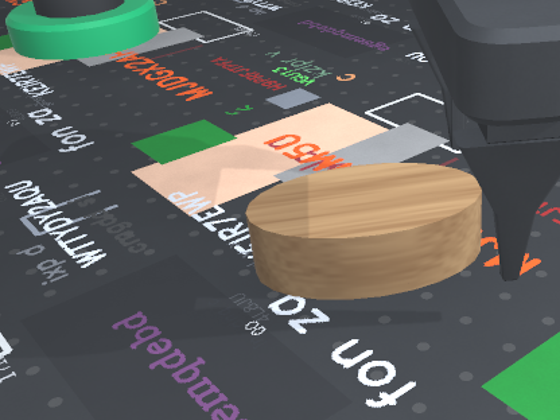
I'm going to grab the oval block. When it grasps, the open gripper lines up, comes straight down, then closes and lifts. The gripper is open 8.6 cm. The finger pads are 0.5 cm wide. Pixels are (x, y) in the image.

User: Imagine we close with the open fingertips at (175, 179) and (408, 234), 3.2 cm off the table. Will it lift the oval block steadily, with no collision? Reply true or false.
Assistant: false
